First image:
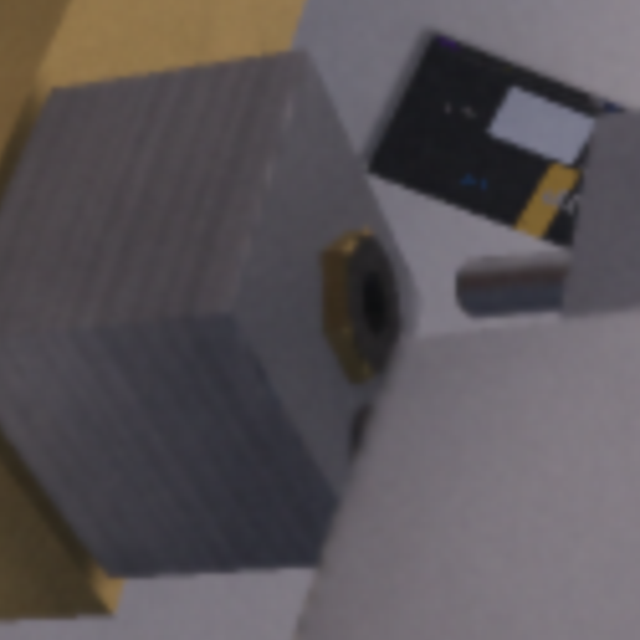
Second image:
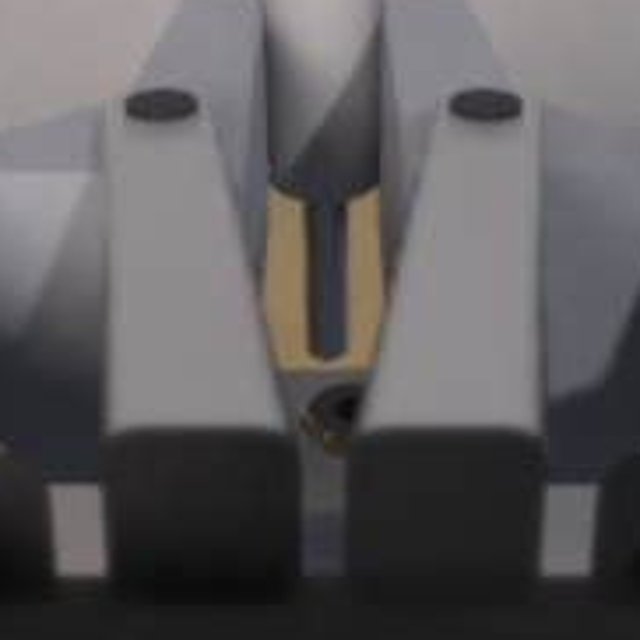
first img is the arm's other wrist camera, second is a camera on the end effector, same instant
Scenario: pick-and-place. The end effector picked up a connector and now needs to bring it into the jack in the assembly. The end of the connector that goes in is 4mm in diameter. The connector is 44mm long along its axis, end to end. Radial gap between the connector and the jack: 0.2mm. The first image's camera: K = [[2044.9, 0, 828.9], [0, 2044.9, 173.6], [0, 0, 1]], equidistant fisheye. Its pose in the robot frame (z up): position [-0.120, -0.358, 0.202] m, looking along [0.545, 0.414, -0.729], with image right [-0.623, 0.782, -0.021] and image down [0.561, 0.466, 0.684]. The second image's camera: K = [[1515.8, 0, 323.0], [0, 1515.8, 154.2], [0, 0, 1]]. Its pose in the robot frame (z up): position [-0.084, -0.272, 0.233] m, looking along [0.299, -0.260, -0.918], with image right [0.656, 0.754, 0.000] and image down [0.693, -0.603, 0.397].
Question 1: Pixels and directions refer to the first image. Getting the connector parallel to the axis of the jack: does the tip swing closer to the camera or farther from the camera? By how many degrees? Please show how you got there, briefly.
If it were straight, the connector would be seen about 71° from end-on
It's seen about 69° from end-on
Its tail end leans 71 - 69 = 2° closer to the camera, so its tip points farther from the camera
Final answer: Closer, 2 deg
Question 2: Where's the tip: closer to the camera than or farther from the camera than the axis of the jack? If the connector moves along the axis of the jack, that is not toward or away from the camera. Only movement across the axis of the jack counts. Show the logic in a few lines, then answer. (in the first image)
The first image: tip at (463, 289), jack at (374, 304)
The second image: tip at (327, 353), jack at (357, 409)
Let g be the gap along the axis, d the offset away from the first image's camera, and s the offset downward in the first image
s ≈ -0.3 mm
In the first image it looks 5.9 mm out along the axis: 0.93 g + 0.36 d = 5.9
In the second image it looks -2.7 mm across the axis (right is positive): 0.69 d + 0.73 s = -2.7
Solving: g = 7.7 mm, d = -3.6 mm
Final answer: Closer
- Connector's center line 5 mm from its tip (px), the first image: (535, 283)
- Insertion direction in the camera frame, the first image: [-0.98, 0.12, 0.14]
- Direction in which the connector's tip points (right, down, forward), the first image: [-0.98, 0.10, 0.18]
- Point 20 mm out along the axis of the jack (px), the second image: (358, 220)
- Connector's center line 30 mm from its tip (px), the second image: (322, 48)
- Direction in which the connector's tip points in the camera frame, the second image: [0.02, 0.90, 0.43]
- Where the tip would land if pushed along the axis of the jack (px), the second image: (328, 424)
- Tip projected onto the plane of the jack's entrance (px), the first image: (353, 302)
